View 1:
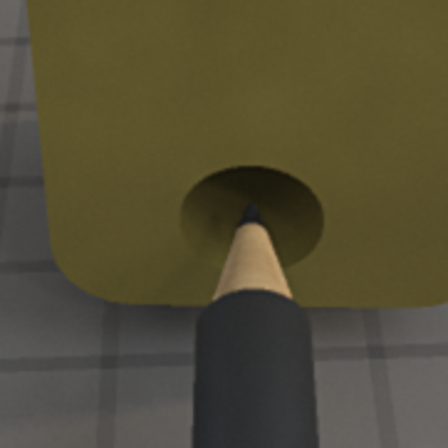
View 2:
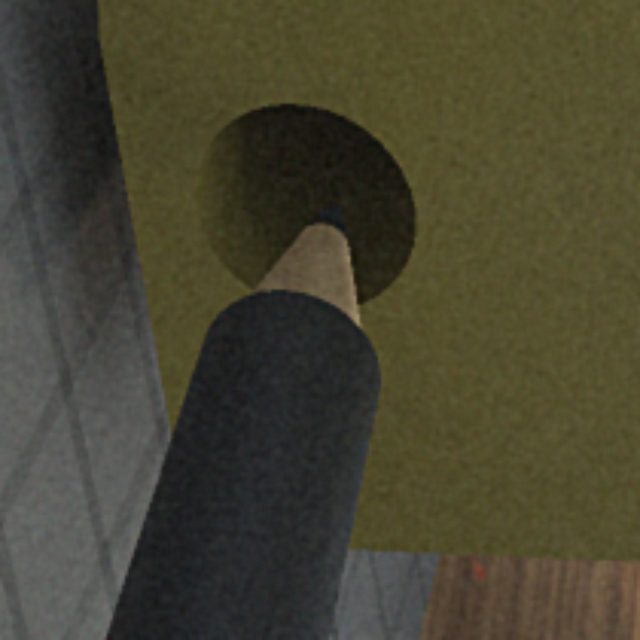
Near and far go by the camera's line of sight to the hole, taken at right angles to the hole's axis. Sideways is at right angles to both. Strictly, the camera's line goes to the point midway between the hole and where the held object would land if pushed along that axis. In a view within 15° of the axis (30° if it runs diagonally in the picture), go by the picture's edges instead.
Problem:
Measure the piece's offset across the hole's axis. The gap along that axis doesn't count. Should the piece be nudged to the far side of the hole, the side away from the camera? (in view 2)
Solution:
Yes
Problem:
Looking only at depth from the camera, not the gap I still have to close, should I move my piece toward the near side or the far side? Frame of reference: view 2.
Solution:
Toward the far side.
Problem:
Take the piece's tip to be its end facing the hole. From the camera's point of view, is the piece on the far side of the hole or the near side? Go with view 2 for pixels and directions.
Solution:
The near side
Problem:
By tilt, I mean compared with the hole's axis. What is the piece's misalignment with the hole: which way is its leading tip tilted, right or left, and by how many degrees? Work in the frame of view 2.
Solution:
Left, 5 degrees
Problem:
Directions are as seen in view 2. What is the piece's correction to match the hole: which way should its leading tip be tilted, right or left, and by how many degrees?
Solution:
Right, 5 degrees
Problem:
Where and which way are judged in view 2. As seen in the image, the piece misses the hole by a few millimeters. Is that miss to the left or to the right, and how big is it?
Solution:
To the right, 1.9 mm
